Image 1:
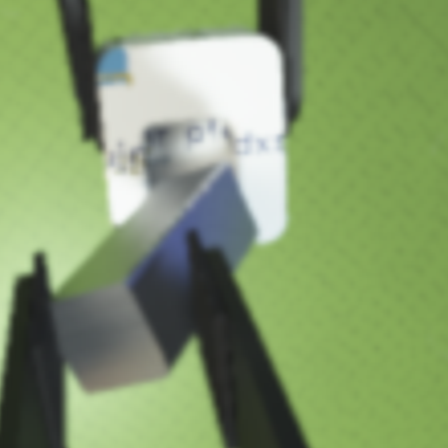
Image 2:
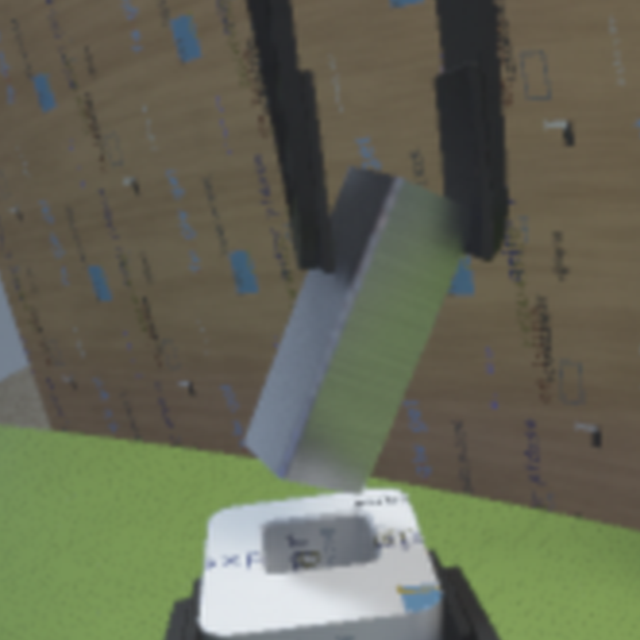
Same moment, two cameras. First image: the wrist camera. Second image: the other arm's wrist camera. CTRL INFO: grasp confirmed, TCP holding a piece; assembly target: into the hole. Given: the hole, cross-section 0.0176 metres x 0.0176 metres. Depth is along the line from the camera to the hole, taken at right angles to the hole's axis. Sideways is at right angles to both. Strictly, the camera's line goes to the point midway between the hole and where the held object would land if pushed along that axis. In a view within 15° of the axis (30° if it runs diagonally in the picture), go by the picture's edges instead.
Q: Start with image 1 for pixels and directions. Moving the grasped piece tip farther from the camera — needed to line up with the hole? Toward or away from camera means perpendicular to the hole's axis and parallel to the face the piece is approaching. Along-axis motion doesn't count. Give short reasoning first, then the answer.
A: Image 1: tip at (207, 209), hole at (192, 167)
Image 2: tip at (302, 467), hole at (317, 540)
Let g be the gap along the axis, d the offset away from image 1's camera, and s the offset to the right in image 1
s ≈ -1.2 mm
In image 1 it looks 8.2 mm out along the axis: 0.3 g + 0.96 d + 0.01 s = 8.2
In image 2 it looks 11.8 mm out along the axis: 0.89 g + 0.42 d - 0.18 s = 11.8
Solving: g = 10.5 mm, d = 5.3 mm
Answer: No
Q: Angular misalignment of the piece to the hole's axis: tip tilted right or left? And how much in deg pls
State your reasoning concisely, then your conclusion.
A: Tip at (207, 209)
30 mm back along its center line: (147, 286)
If it were straight, that would be at (237, 270)
The difference has a component of 88.5 px left
At about 6.45 px/mm, that's 88.5 / 6.45 = 13.7 mm
Its rear end leans asin(13.7 / 30) = 27° that way, so its tip points right
Answer: 27° right
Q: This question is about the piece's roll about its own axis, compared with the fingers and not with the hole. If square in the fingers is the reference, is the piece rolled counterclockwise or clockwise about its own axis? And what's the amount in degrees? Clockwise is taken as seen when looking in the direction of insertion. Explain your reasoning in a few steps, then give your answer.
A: Across its tip, its midline runs from (190, 171) to (225, 247)
Square in the fingers, that would run from (203, 169) to (211, 248)
So it's rolled about 20° counterclockwise
Answer: 20° counterclockwise
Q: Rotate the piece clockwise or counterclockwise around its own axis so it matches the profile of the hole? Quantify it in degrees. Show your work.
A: Across its tip, its midline runs from (190, 171) to (225, 247)
Matched to the hole, that would run from (204, 169) to (210, 248)
So it's rolled about 21° counterclockwise
Answer: 21° clockwise
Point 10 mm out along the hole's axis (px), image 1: (200, 181)
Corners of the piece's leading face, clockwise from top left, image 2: (241, 439), (323, 458), (365, 497), (277, 478)
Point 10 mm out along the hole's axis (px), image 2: (310, 482)
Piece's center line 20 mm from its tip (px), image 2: (348, 351)
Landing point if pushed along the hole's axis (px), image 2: (309, 525)
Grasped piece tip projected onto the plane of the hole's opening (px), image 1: (199, 193)
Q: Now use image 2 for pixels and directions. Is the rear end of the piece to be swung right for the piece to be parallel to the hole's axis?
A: No
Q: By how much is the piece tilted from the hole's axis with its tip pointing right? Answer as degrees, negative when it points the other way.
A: -27
